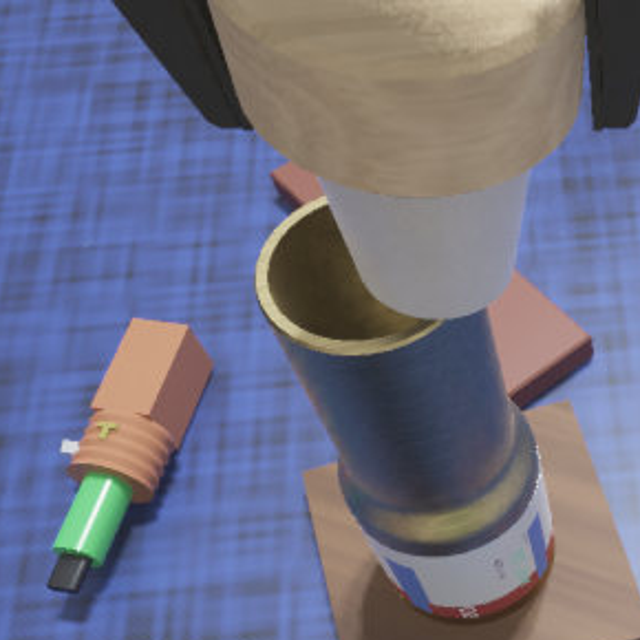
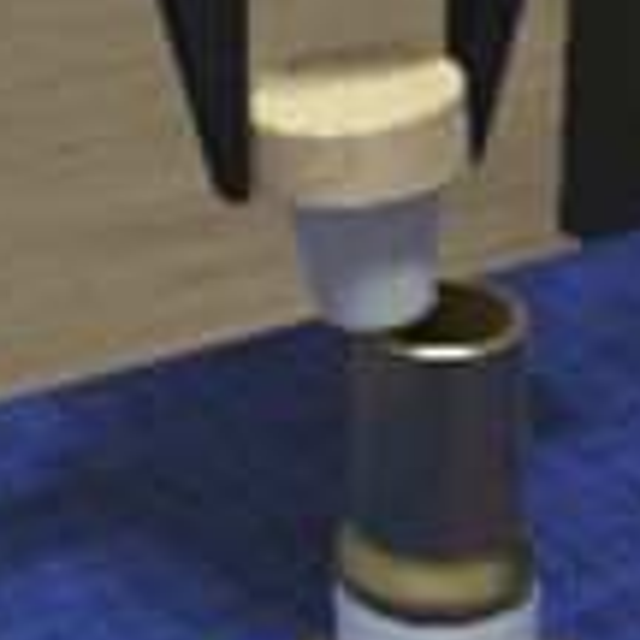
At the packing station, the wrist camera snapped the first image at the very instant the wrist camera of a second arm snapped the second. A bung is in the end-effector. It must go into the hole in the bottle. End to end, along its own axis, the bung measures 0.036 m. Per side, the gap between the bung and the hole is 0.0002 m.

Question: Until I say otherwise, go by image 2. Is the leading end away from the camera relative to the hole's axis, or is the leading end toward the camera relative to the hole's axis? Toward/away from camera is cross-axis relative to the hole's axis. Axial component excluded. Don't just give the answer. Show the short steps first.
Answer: Image 2: leading end at (375, 299), hole at (440, 313)
Image 1: leading end at (436, 259), hole at (363, 264)
Let g be the gap along the axis, d the offset away from image 2's camera, and s the offset to the right in image 2
s ≈ -10.2 mm
In image 2 it looks 2.1 mm out along the axis: 0.9 g + 0.43 d + 0.01 s = 2.1
In image 1 it looks -1.7 mm out along the axis: 0.73 g - 0.45 d + 0.51 s = -1.7
Solving: g = 3.5 mm, d = -2.1 mm
Answer: Toward

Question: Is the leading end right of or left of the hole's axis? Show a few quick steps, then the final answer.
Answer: Leading end at (375, 299), hole at (440, 313)
Gap along the axis ≈ 3.5 mm
Pushed straight in, it lands at (375, 319)
Its miss has a component of 65.6 px left
Scale that way ≈ 6.4 px/mm
Offset = 65.6 / 6.4 = 10.2 mm
Answer: Left

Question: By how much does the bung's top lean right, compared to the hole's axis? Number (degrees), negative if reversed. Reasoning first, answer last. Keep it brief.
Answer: Leading end at (375, 299)
30 mm back along its center line: (354, 122)
If it were straight, that would be at (375, 116)
The difference has a component of 20.3 px left
At about 6.71 px/mm, that's 20.3 / 6.71 = 3.0 mm
Its top leans asin(3.0 / 30) = 6° that way, so its leading end points right
Answer: -6

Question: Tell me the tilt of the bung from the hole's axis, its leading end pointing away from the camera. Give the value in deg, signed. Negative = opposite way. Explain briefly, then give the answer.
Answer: If it were straight, the bung would be seen about 65° from end-on
It's seen about 62° from end-on
Its top leans 65 - 62 = 3° toward the camera, so its leading end points away from the camera
Answer: 3

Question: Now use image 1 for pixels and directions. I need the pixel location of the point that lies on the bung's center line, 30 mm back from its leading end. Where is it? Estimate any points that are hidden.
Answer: (405, 10)

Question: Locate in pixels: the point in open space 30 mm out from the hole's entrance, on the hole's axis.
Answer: (274, 29)

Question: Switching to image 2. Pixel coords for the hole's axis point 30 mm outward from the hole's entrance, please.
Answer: (443, 133)

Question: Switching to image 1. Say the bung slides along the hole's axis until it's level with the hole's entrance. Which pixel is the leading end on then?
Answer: (442, 280)
